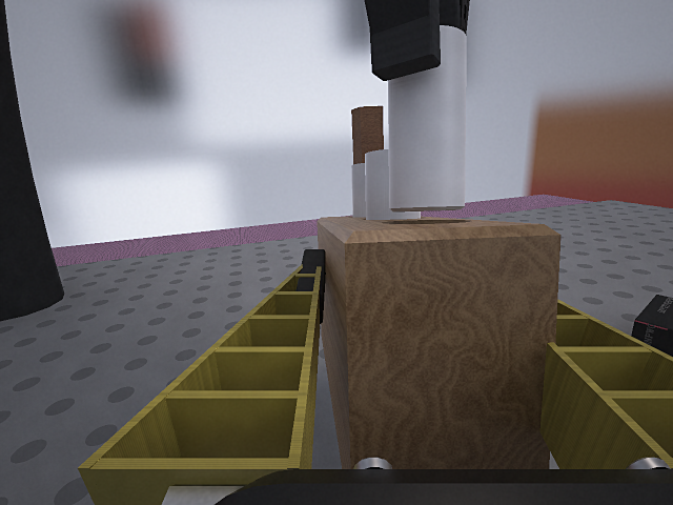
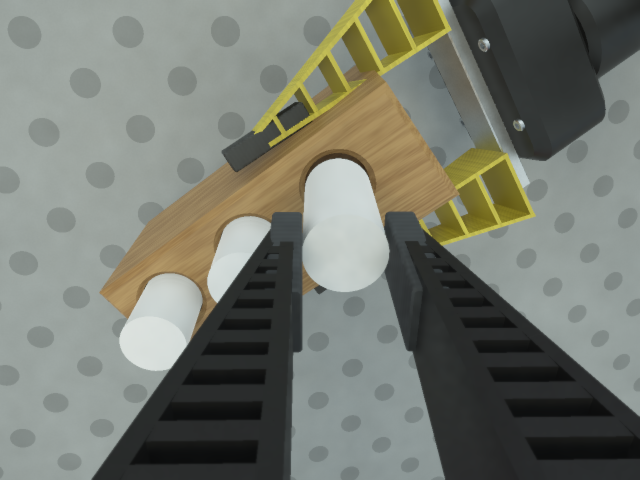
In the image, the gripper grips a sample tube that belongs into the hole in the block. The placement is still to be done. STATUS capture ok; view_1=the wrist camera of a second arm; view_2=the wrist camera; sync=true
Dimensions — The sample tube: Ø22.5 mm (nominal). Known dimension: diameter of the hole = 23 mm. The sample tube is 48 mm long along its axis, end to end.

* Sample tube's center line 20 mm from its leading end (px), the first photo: [426, 144]
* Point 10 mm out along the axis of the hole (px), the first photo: [425, 188]
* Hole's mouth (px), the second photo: [337, 186]
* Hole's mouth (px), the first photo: [425, 221]
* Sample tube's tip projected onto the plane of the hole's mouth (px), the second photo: [337, 186]
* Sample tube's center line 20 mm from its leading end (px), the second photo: [340, 212]
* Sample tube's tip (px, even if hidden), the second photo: [337, 189]
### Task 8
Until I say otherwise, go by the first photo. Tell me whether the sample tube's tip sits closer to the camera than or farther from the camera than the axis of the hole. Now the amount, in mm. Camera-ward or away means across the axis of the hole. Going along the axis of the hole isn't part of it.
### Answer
0.1 mm farther
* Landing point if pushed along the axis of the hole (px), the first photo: [426, 221]
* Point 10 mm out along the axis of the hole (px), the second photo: [339, 196]
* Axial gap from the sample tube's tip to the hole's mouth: 3.3 mm
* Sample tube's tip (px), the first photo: [426, 210]
